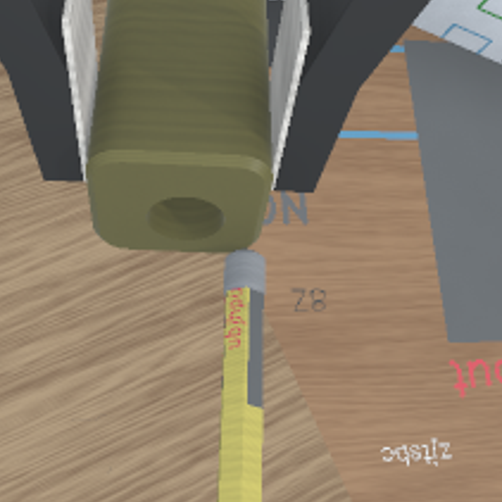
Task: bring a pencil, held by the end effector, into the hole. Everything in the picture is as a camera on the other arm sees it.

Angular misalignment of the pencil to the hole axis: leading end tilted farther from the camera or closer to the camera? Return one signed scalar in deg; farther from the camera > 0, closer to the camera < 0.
0
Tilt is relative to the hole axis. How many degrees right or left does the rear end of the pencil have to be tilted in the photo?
2° right.
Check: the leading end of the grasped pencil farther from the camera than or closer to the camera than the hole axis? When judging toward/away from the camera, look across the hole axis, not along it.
Farther
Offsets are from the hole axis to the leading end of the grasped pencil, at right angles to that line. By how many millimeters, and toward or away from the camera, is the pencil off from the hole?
11.7 mm away from the camera.
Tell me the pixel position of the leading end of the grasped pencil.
(245, 256)
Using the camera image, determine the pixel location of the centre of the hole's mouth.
(185, 219)
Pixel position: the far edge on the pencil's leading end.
(244, 264)
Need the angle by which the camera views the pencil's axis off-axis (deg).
59 degrees
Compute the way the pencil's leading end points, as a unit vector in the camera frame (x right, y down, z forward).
[0.06, -0.86, 0.51]
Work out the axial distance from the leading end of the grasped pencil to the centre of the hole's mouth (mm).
1.0 mm
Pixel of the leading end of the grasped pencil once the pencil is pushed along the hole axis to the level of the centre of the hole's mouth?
(245, 252)
